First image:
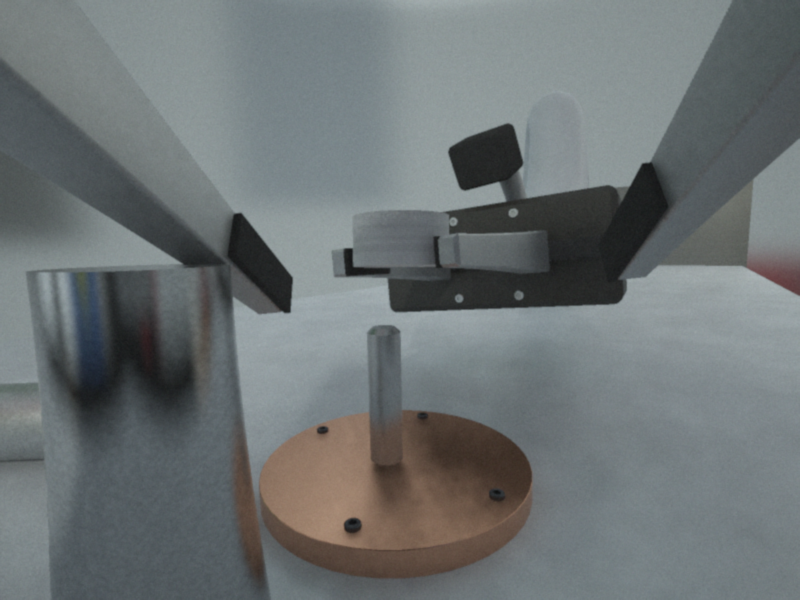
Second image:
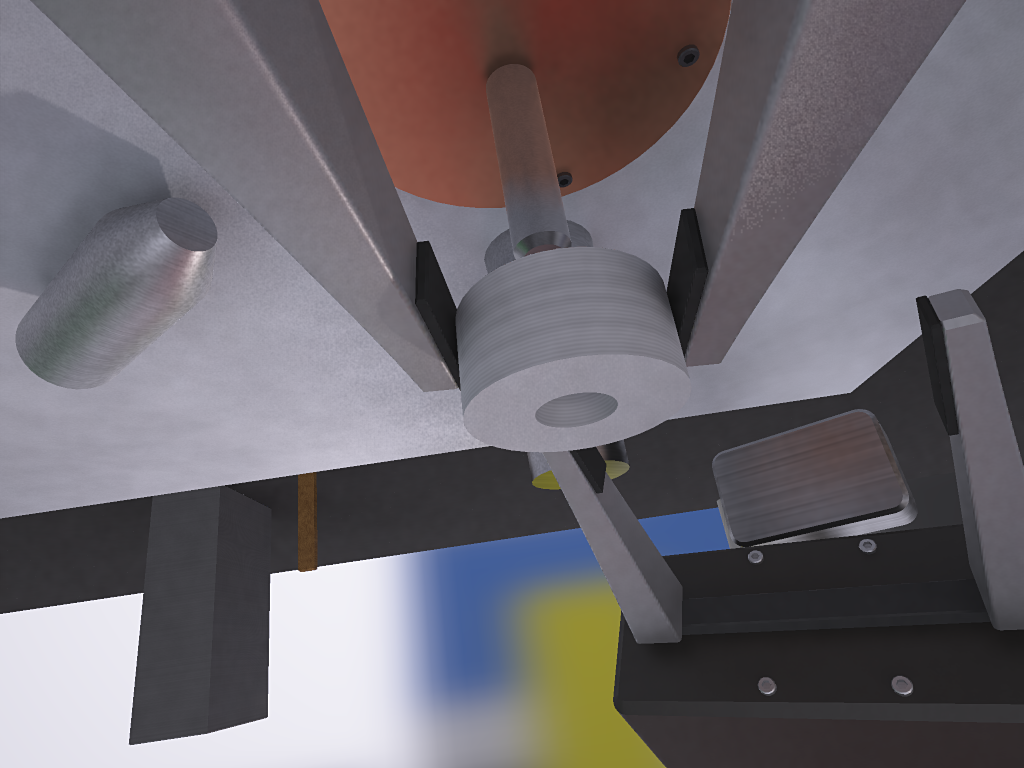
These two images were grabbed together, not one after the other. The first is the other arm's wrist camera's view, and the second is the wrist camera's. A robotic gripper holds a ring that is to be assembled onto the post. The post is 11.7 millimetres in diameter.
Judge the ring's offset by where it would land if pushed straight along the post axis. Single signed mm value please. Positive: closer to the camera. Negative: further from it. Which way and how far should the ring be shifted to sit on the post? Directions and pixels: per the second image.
-12.5
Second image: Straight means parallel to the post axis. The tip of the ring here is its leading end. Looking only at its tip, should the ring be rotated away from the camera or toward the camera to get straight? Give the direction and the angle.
Toward the camera, 3°
